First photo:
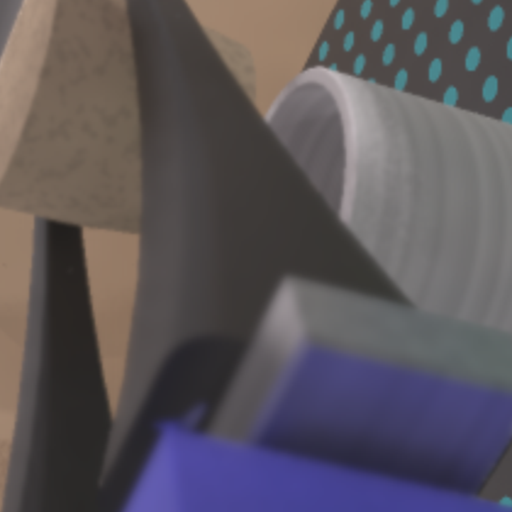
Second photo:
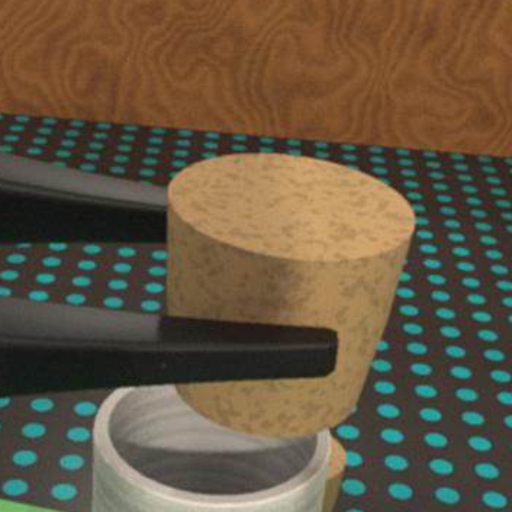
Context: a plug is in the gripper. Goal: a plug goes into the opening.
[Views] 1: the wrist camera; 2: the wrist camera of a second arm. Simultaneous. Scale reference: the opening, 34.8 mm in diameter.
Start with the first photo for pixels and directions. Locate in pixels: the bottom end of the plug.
(213, 140)

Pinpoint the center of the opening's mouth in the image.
(288, 199)

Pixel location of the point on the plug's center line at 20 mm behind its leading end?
(88, 101)

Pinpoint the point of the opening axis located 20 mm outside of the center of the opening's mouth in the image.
(160, 164)

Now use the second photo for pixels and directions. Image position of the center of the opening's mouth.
(213, 428)

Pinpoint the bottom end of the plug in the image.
(265, 380)

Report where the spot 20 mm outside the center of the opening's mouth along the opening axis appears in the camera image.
(222, 325)

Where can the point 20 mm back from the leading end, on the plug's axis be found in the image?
(281, 270)

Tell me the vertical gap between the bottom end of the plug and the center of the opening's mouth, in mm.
11.1 mm

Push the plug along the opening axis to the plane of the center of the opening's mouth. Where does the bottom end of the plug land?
(258, 437)

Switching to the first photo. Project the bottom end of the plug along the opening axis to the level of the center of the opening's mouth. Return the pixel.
(281, 159)

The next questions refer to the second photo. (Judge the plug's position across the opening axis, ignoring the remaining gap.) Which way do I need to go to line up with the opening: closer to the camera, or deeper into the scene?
Deeper into the scene.

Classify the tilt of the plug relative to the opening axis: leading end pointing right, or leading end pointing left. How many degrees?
left, 1 degree

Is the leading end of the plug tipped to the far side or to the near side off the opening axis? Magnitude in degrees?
0 degrees

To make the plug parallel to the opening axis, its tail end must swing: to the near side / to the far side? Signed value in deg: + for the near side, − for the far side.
0

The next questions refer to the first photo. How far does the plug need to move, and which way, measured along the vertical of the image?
5.3 mm toward the bottom

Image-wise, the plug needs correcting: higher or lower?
Lower
